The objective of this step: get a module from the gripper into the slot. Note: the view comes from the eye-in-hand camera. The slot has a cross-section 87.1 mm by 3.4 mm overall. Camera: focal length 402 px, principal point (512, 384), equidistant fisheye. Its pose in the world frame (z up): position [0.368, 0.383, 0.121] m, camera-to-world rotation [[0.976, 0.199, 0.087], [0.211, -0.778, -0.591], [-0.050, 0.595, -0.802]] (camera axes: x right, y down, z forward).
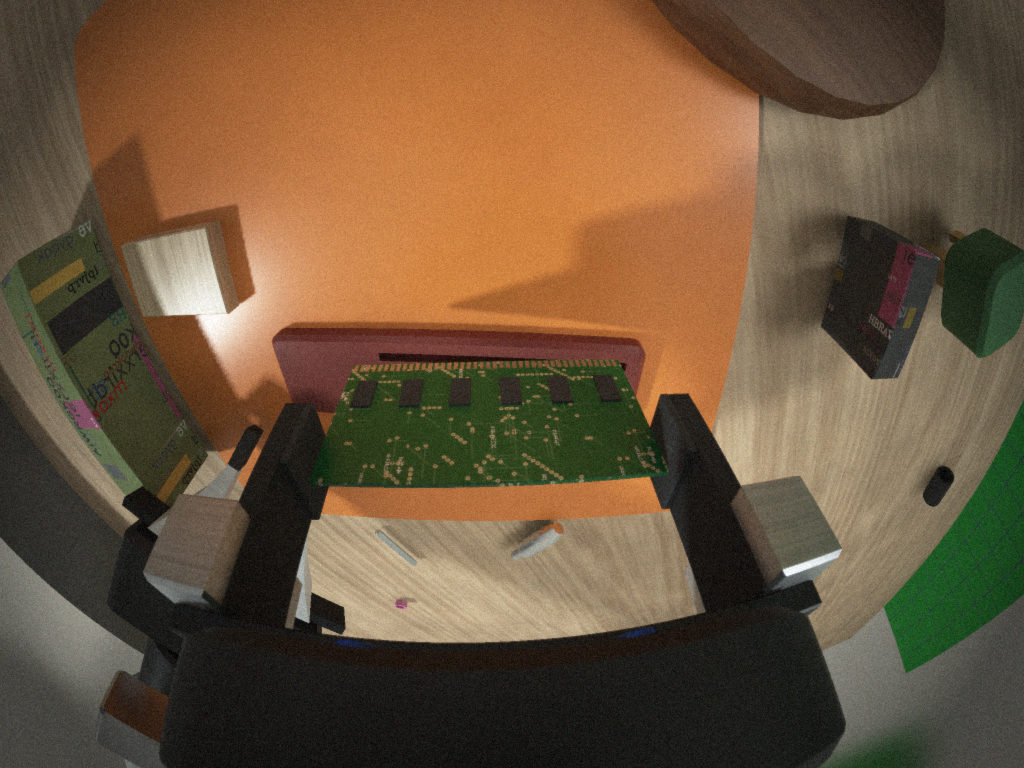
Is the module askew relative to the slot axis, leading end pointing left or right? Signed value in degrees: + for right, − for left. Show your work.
Leading end at (486, 363)
30 mm back along its center line: (487, 429)
If it were straight, that would be at (474, 428)
The difference has a component of 13.5 px right
At about 3.93 px/mm, that's 13.5 / 3.93 = 3.4 mm
Its tail end leans asin(3.4 / 30) = 7° that way, so its leading end points left
Answer: -7
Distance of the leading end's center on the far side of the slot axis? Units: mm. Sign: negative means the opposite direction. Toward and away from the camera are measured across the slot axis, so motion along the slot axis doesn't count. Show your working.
Leading end at (486, 363), slot at (500, 361)
Gap along the axis ≈ 9.8 mm
Pushed straight in, it lands at (489, 347)
Its miss has a component of 12.4 px towards the camera
Scale that way ≈ 2.5 px/mm
Offset = 12.4 / 2.5 = 5.0 mm
Answer: -5.0
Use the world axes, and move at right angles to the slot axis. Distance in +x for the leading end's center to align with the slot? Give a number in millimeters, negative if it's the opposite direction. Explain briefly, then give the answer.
Move right ≈ 4.6 mm, along [1.00, 0.06, 0.00]
Move away from the camera ≈ 5.0 mm, along [0.06, -1.00, 0.00]
x: 4.6 × 1.0 + 5.0 × 0.06 = 4.9 mm
Answer: 4.9
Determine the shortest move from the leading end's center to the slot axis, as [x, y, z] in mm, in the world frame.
[4.8, -4.7, 0.0]
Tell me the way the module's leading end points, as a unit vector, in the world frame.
[-0.11, -0.01, -0.99]
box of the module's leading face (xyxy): [360, 359, 611, 368]
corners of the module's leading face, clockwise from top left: (360, 364), (611, 359), (611, 363), (361, 368)
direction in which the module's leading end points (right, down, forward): [-0.06, -0.60, 0.79]
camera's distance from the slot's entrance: 13.7 cm
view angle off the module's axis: 34°
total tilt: 7°
